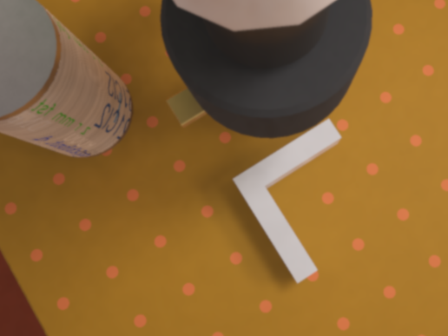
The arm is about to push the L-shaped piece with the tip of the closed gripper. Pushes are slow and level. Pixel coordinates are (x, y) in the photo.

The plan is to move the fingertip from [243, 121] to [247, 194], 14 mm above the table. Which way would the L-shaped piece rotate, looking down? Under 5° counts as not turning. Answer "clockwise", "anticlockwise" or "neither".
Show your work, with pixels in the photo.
In the photo, it goes mostly down.
The center of mass is at [284, 193].
The push's line passes left of the center of mass.
Pushing down, left of the center of mass, turns it counterclockwise.
Answer: anticlockwise
